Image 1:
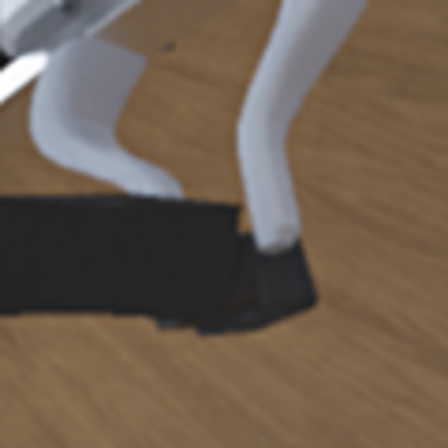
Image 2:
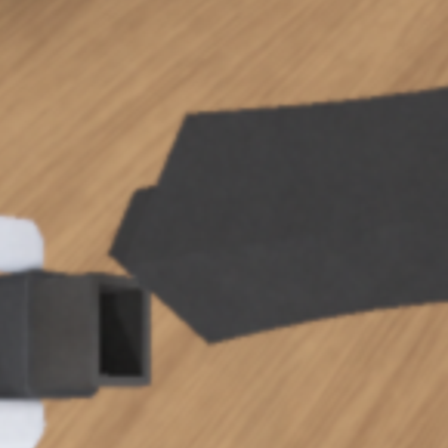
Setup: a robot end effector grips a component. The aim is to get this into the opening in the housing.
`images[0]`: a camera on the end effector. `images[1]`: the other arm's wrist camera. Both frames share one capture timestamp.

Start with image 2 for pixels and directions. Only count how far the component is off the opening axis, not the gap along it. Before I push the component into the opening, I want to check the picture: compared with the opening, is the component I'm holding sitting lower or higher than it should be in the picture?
higher
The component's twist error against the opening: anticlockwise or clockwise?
The twist error is clockwise.
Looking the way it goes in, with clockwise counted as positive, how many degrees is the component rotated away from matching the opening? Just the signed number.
+27
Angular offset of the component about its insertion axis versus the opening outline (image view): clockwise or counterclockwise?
clockwise
